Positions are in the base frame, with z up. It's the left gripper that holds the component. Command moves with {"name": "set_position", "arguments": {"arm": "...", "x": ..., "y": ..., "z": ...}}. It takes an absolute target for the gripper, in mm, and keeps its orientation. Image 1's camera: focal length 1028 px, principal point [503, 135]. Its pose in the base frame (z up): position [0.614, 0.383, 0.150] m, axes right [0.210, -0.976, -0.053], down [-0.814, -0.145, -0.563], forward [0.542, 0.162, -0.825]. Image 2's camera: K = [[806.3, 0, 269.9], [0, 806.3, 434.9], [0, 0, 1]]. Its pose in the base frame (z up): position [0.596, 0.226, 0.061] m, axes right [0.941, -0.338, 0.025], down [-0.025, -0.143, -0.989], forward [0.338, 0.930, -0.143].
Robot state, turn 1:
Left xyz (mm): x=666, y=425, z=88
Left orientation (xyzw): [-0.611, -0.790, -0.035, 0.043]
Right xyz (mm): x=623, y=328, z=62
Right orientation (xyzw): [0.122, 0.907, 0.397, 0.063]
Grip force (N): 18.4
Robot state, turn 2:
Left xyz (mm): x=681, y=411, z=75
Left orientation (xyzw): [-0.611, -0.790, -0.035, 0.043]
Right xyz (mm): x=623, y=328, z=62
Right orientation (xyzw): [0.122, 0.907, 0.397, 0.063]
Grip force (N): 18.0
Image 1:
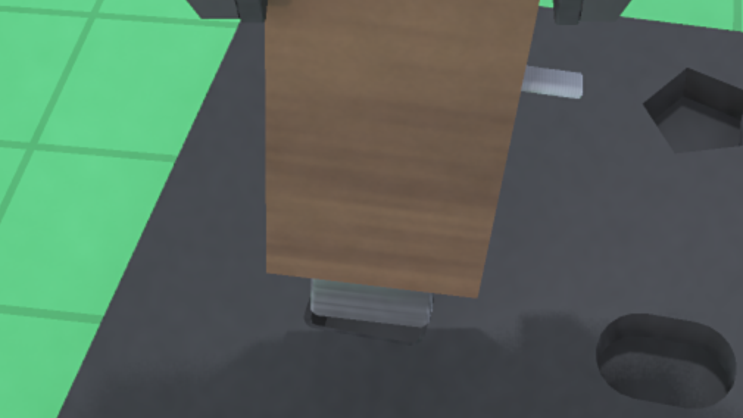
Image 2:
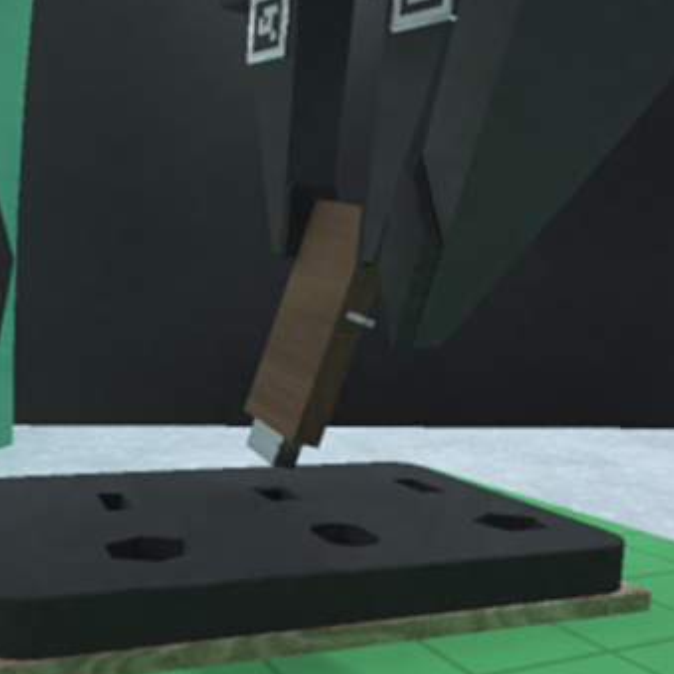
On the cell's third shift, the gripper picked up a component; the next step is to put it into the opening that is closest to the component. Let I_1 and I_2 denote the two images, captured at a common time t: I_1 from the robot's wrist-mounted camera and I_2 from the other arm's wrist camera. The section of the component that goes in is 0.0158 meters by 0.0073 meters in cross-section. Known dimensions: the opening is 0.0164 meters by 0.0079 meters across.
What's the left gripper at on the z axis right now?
75 mm
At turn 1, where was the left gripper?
x=666, y=425, z=88
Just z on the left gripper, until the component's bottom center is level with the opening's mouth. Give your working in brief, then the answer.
Now at x=681, y=411, z=75
Move by x=0, y=0, z=-10
x: 681 + 0 = 681
y: 411 + 0 = 411
z: 75 - 10 = 65
Answer: {"name": "set_position", "arguments": {"arm": "left", "x": 681, "y": 411, "z": 65}}
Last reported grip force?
18.0 N
